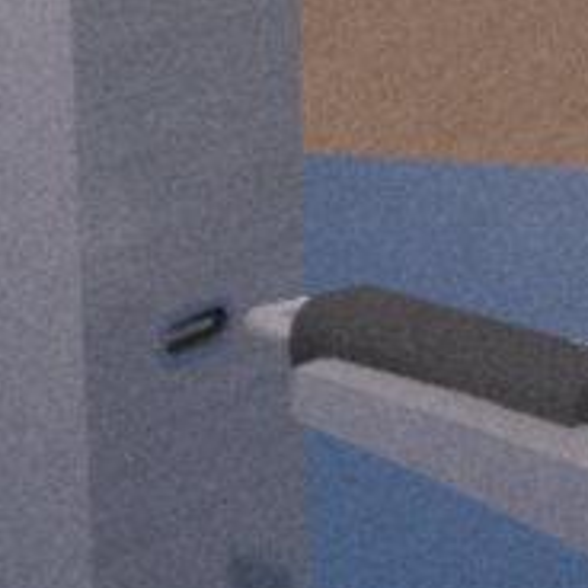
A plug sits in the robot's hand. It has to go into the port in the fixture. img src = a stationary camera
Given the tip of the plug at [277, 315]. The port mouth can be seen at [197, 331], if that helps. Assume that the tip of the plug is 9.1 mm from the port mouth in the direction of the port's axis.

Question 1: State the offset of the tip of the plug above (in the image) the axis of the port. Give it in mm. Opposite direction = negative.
2.6
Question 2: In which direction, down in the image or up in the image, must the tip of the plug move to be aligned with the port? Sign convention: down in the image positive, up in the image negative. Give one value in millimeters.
2.6
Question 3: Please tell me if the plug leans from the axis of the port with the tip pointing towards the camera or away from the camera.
away
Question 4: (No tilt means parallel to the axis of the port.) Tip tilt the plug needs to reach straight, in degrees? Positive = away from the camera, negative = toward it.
-10°
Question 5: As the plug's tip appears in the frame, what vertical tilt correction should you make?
Tip tilted down
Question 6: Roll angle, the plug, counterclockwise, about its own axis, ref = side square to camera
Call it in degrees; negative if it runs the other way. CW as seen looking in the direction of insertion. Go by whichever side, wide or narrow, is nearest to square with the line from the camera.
21
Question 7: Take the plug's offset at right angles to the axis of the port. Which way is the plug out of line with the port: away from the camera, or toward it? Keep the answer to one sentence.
It is out of line toward the camera.
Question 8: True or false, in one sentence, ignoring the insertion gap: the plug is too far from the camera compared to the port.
False, it is not too far from the camera.
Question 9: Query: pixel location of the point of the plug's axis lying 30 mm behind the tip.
[535, 390]
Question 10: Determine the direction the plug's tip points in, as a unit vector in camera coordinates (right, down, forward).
[-0.68, -0.18, 0.71]
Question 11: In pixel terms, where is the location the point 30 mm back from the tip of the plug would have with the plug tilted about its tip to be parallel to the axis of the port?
[576, 371]
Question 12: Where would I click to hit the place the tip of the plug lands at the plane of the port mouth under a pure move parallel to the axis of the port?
[194, 300]
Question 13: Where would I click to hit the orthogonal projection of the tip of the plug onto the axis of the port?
[279, 347]
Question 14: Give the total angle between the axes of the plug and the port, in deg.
10 deg
